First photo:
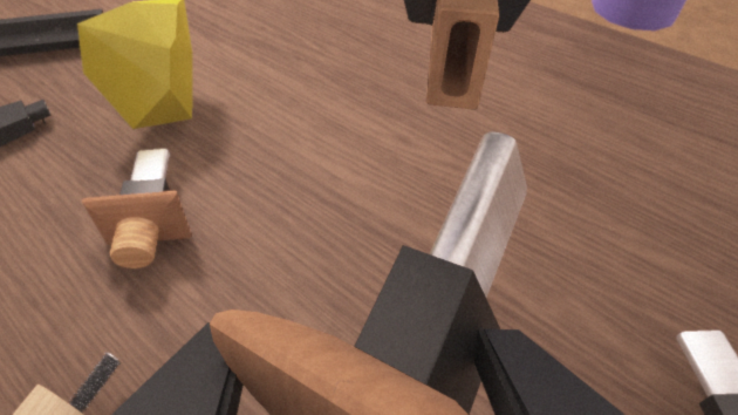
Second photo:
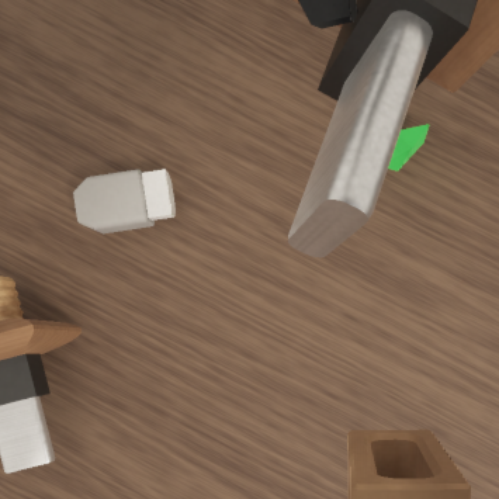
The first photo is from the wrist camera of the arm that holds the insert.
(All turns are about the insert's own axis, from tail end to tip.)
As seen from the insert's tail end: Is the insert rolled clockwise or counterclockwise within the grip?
counterclockwise
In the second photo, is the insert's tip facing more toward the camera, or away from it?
toward
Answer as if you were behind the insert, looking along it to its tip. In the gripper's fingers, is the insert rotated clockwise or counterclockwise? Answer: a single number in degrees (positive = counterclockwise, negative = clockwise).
27
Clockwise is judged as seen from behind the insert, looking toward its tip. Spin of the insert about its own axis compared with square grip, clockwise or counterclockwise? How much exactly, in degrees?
27° counterclockwise
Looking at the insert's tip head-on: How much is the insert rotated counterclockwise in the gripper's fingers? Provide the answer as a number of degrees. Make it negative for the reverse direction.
-27
